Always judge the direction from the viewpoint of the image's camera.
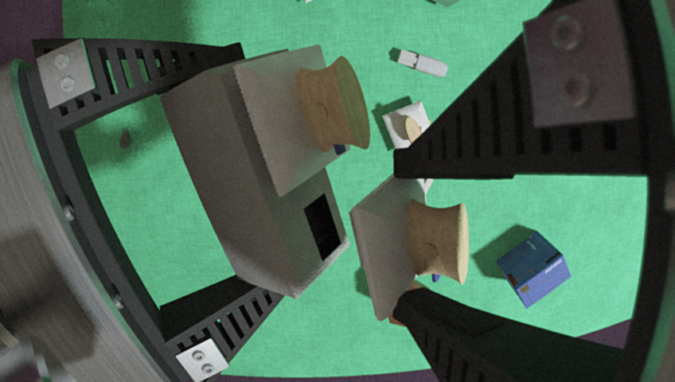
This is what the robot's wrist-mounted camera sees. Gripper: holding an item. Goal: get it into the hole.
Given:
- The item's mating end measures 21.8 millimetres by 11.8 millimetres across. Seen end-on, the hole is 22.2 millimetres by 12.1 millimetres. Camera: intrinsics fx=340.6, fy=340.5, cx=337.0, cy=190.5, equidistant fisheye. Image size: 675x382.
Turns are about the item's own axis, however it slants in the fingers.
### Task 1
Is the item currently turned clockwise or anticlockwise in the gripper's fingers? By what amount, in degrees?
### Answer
Anticlockwise, 22°
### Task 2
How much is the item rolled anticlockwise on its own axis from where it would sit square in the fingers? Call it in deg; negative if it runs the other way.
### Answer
22
